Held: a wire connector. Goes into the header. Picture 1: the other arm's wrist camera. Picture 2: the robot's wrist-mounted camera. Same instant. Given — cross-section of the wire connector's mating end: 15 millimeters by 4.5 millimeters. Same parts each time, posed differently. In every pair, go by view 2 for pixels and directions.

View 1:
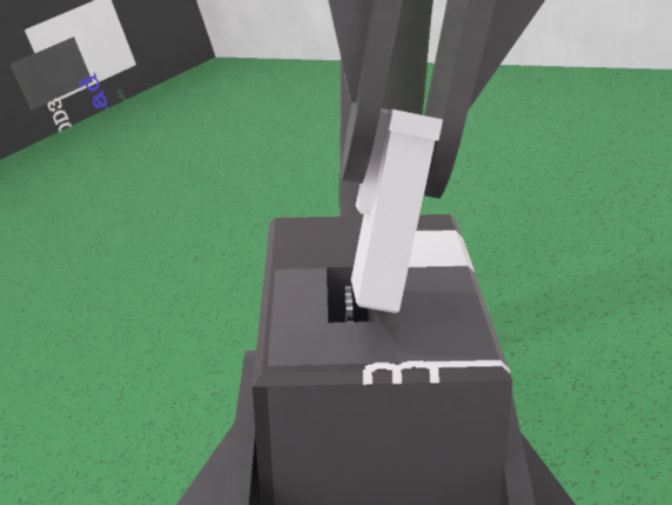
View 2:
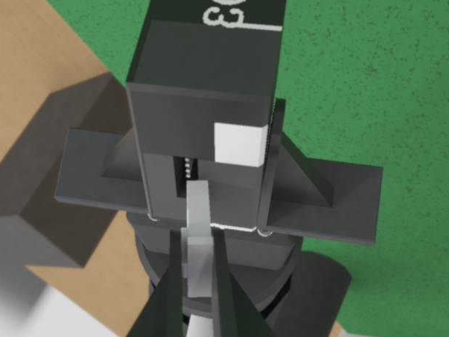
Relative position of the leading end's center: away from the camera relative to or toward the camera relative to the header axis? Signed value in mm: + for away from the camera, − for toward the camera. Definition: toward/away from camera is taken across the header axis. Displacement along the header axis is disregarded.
6
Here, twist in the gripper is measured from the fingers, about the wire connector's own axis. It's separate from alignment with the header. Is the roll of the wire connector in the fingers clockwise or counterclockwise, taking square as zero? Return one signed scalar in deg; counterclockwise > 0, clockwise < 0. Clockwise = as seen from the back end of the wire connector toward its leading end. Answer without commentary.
0
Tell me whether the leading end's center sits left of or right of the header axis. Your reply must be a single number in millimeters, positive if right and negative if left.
3
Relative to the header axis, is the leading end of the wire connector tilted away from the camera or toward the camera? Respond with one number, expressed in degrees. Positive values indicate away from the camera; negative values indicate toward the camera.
16

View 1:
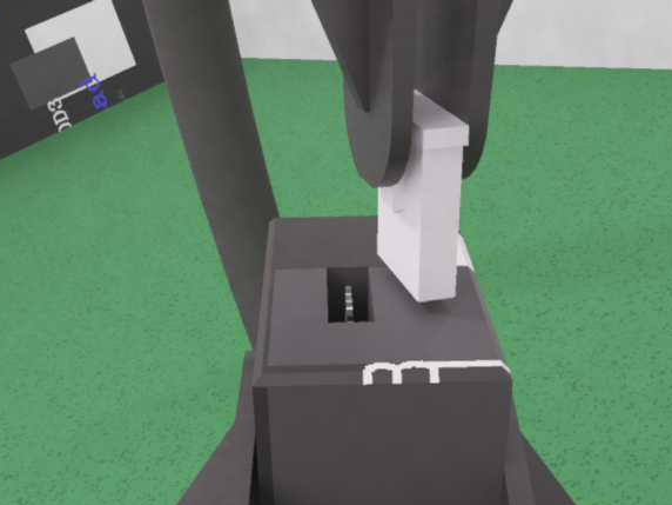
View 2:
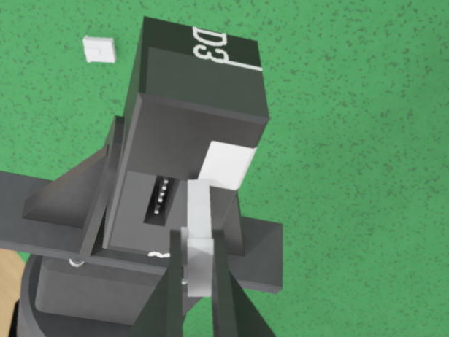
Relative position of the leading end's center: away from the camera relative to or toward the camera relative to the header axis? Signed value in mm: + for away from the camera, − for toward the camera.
0
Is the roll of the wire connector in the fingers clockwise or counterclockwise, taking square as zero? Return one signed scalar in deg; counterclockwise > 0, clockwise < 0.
0
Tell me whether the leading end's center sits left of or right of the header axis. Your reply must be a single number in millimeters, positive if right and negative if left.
8
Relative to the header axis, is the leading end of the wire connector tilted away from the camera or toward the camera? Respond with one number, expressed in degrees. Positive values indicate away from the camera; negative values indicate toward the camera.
0
